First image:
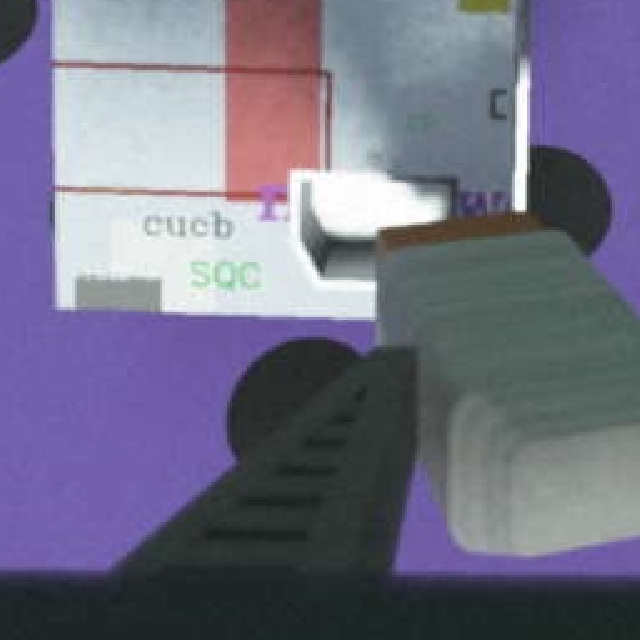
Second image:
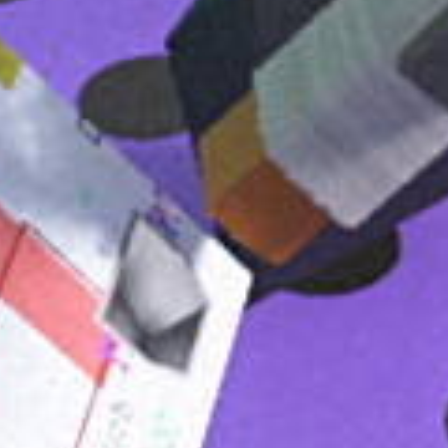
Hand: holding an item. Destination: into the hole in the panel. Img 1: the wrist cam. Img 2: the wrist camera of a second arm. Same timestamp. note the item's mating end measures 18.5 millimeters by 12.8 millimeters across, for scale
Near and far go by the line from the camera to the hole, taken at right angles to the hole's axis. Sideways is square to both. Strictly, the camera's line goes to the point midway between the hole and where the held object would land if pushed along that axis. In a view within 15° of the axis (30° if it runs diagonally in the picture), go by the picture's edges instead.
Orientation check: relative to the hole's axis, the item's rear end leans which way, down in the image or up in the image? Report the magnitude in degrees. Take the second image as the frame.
up, 9°
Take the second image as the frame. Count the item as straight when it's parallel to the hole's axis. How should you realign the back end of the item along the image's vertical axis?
Tilt it down
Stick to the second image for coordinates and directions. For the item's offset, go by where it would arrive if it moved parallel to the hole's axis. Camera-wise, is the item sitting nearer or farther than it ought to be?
farther
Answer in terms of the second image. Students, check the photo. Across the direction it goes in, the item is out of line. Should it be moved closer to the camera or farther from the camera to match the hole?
Closer
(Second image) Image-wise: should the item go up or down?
Down
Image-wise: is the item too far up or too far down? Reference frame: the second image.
Too far up
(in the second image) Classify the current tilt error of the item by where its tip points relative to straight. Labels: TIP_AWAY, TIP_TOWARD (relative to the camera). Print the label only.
TIP_TOWARD
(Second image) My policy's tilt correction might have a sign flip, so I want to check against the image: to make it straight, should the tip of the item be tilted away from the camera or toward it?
The tip should be tilted away from the camera.
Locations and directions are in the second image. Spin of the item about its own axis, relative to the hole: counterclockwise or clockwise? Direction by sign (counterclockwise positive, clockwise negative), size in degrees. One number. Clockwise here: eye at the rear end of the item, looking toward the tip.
1
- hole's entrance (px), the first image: x=373, y=232
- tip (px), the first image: x=452, y=268
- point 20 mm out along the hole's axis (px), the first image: x=351, y=302
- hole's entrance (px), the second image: x=159, y=303
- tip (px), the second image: x=237, y=208
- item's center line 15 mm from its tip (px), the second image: x=327, y=127
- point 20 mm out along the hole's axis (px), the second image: x=279, y=229
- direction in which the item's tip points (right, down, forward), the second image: [-0.71, 0.61, 0.34]
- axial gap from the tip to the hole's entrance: 10.2 mm
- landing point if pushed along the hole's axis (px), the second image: x=177, y=245
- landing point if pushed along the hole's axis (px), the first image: x=458, y=234
